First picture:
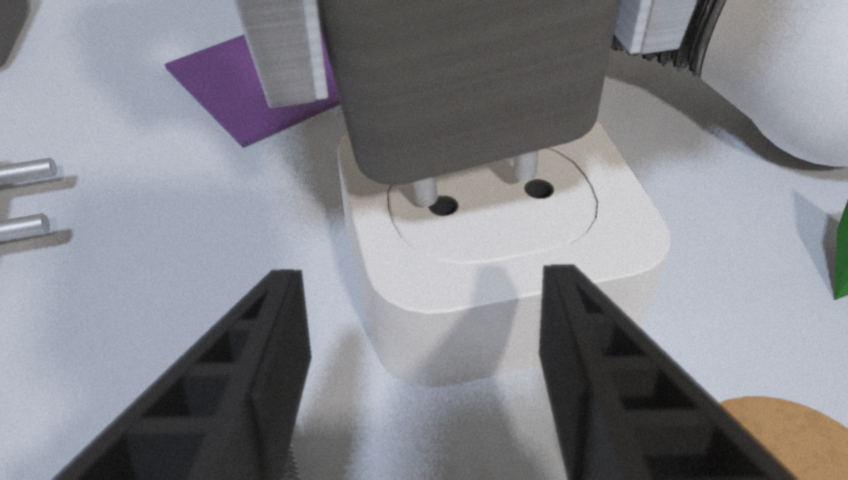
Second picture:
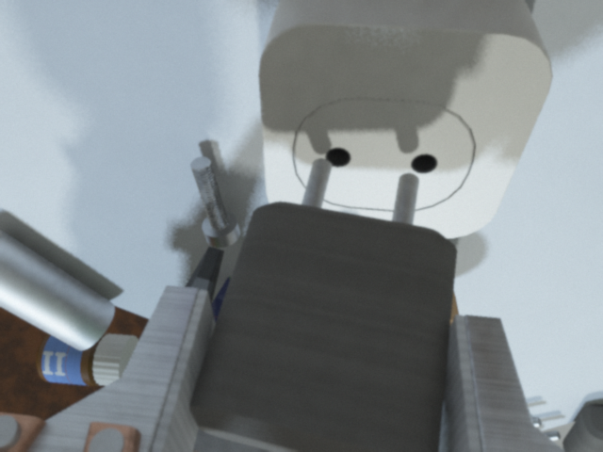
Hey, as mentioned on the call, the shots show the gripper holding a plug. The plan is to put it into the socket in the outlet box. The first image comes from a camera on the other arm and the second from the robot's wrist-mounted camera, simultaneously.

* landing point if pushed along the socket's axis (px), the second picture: (365, 159)

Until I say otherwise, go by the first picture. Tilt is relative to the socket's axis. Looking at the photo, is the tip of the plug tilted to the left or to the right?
To the right.
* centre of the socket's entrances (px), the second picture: (380, 160)
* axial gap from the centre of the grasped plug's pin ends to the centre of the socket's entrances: 3.7 mm

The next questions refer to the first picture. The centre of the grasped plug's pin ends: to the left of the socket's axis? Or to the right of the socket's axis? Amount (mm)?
left, 3.1 mm

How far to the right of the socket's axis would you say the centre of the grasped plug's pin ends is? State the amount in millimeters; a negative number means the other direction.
-3.1
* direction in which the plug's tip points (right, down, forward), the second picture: [0.24, -0.85, 0.47]
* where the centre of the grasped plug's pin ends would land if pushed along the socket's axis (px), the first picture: (474, 199)
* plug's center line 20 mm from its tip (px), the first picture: (473, 114)
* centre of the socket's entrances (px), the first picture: (491, 197)
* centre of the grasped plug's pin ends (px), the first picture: (475, 185)
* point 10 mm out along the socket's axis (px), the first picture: (495, 156)

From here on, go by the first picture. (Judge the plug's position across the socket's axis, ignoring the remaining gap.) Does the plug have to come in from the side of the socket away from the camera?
No

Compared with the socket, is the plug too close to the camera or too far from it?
Too close

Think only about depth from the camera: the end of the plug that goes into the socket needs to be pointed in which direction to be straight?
Toward the camera

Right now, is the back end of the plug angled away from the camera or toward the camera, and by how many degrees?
Toward the camera, 13.5 degrees
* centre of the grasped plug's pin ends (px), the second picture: (365, 170)

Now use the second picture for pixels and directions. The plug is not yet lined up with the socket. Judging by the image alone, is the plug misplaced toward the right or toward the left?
Toward the left
